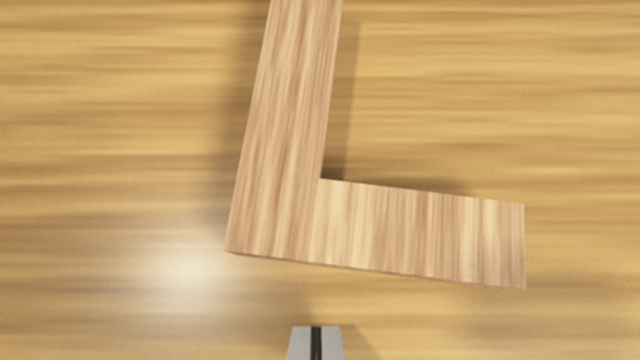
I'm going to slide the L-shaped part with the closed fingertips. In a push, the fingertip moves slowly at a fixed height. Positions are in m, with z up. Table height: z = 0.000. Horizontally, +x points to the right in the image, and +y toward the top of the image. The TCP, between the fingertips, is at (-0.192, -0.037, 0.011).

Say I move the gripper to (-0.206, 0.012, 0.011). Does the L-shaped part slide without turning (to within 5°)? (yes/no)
no
